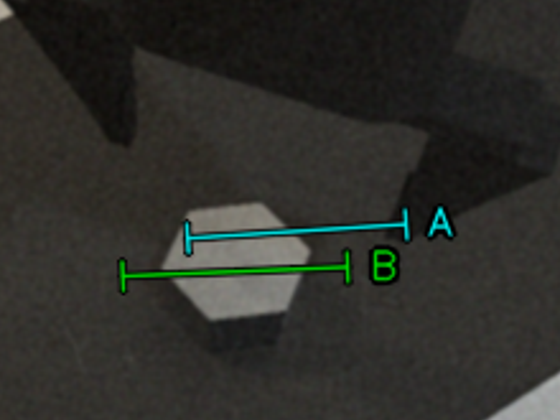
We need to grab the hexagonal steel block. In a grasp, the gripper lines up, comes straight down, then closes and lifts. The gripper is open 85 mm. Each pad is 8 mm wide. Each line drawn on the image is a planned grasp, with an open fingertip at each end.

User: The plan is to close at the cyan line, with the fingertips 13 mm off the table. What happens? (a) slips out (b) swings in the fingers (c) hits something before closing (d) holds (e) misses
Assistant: c
